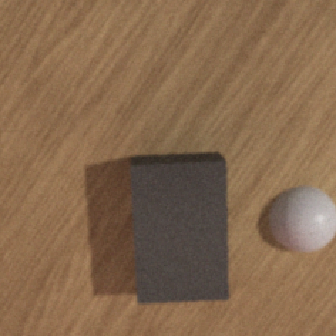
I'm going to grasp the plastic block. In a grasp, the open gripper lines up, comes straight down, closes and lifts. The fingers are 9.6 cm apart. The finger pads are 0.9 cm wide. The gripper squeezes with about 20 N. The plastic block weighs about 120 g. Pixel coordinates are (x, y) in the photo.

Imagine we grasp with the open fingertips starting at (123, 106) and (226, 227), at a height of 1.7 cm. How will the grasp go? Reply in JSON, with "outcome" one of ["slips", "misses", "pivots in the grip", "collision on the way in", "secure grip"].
{"outcome": "collision on the way in"}
